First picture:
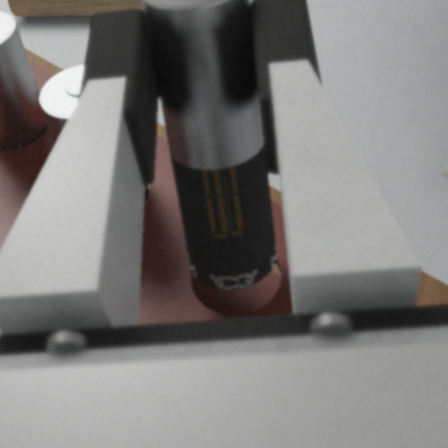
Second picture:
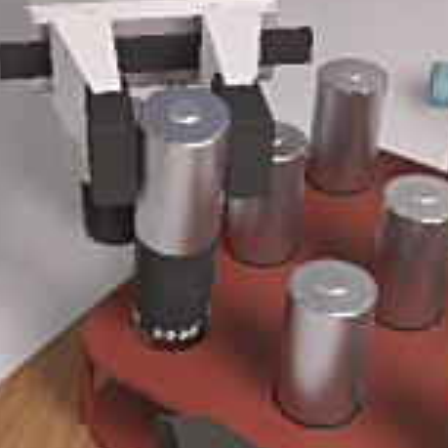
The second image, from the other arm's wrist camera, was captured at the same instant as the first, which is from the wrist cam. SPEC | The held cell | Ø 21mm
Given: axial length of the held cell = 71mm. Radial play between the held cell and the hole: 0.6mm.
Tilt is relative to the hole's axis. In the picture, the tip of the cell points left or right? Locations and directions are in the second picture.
left

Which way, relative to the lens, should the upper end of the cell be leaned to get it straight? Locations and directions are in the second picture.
Away from the lens

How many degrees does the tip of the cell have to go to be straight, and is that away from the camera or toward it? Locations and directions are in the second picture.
10°, toward the camera

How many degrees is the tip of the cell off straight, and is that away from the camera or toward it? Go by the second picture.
10°, away from the camera
